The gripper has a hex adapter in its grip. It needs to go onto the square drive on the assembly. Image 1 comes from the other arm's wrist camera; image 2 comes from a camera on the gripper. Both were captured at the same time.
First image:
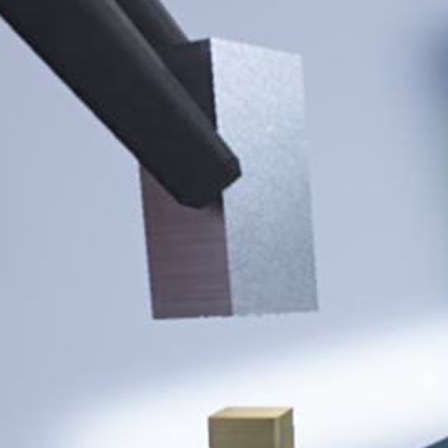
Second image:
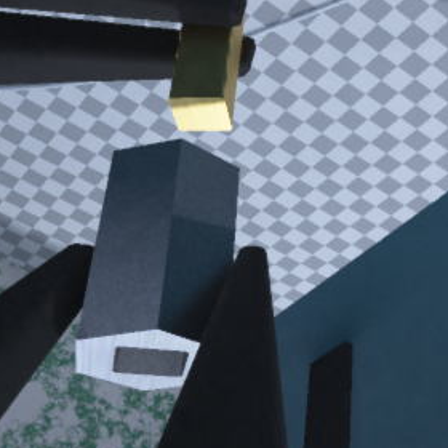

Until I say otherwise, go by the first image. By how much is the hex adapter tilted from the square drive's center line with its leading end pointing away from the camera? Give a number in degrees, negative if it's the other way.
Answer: -3

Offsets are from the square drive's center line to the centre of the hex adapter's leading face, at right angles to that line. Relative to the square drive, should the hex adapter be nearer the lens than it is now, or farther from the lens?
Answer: Farther

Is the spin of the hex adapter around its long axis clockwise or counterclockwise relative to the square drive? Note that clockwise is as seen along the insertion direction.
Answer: clockwise

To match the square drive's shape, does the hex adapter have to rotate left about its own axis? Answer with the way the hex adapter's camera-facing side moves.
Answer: no
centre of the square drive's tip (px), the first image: [251, 410]
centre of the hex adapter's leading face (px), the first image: [241, 316]
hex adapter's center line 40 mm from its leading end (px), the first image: [222, 76]
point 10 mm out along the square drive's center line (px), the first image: [249, 355]
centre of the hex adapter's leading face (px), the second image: [174, 178]
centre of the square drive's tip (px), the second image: [200, 114]
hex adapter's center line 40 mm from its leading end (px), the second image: [150, 355]
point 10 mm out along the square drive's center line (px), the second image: [195, 150]
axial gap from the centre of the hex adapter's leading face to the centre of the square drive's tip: 17.2 mm
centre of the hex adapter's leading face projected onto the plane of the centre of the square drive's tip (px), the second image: [184, 114]
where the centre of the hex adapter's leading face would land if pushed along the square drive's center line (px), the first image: [245, 414]

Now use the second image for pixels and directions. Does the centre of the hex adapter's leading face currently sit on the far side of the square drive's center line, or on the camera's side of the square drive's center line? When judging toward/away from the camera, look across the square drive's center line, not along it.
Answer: far side

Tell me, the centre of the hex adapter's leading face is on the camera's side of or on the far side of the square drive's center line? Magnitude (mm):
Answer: far side, 1.0 mm
